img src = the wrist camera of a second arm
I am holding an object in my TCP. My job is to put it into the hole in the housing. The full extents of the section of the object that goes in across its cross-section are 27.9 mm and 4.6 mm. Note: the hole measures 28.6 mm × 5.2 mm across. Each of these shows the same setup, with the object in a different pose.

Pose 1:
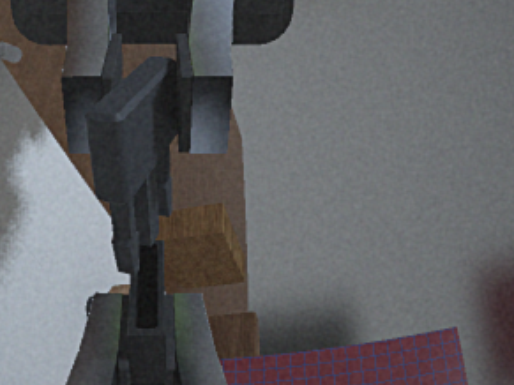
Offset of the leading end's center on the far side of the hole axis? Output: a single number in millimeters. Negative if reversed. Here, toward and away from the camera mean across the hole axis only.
+5
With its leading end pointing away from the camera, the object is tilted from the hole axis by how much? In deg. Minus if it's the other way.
-2.1
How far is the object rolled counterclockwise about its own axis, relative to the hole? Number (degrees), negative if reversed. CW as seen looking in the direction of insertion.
-20.6
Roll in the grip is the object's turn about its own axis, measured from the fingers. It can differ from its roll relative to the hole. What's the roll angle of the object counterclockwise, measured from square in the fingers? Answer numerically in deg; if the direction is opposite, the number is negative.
-20.7
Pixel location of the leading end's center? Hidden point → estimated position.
(146, 239)
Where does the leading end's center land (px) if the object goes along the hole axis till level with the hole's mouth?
(147, 266)
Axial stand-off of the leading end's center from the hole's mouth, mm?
10 mm

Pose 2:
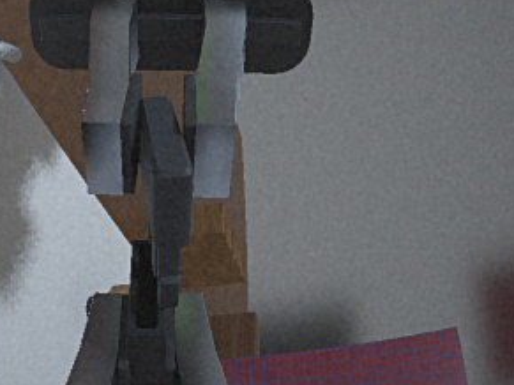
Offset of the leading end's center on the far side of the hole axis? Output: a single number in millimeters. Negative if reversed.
+4
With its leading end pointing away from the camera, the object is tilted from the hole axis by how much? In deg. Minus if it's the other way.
-0.4
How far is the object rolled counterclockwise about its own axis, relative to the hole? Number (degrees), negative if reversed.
+7.0
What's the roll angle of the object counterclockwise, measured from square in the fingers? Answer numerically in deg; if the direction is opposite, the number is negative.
+9.9
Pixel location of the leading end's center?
(162, 270)
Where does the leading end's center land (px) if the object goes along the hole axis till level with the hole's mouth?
(162, 270)
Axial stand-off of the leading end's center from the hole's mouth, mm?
0 mm

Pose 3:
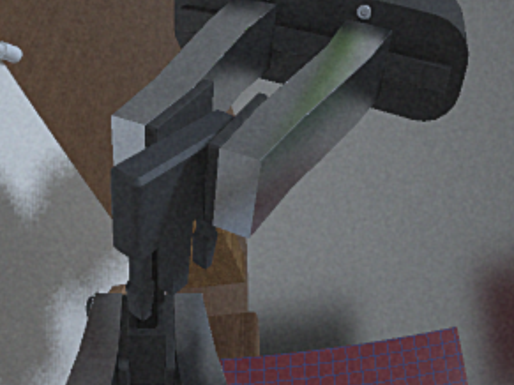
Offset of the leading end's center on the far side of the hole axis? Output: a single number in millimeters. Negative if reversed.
-3
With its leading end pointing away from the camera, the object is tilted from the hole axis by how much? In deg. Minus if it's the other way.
+0.3
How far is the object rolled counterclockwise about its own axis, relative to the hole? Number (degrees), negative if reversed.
-42.6
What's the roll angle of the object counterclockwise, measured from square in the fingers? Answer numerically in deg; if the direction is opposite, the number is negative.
-11.5
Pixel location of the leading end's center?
(172, 286)
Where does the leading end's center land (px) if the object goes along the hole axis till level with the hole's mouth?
(172, 292)
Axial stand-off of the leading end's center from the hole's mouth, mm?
2 mm

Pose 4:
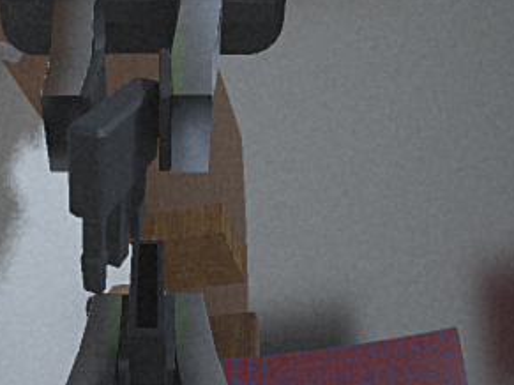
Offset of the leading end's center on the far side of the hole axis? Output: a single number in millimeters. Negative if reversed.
+2
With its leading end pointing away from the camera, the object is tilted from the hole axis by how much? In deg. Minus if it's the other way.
-5.0
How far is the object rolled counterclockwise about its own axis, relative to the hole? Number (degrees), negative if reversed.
-20.5
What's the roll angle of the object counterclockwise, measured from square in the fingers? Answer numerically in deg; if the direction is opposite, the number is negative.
-20.3
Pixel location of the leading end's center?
(115, 260)
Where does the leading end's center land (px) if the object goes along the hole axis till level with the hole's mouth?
(116, 279)
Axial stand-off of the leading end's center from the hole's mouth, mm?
7 mm

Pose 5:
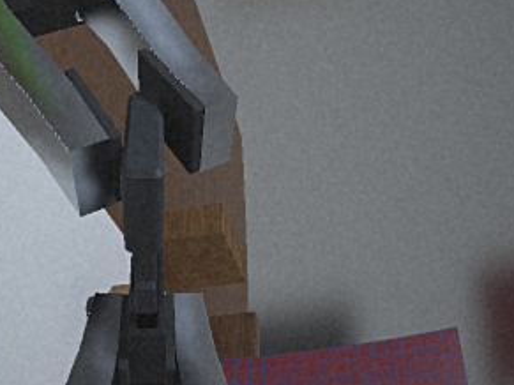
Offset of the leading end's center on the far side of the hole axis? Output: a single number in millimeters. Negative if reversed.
0
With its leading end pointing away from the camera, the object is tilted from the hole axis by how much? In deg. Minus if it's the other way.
+0.3
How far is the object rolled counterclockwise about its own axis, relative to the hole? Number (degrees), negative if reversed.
0.0
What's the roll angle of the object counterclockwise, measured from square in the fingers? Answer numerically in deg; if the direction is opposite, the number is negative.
-27.0
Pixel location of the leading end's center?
(146, 272)
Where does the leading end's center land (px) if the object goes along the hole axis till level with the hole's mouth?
(147, 281)
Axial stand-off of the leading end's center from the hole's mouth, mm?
3 mm
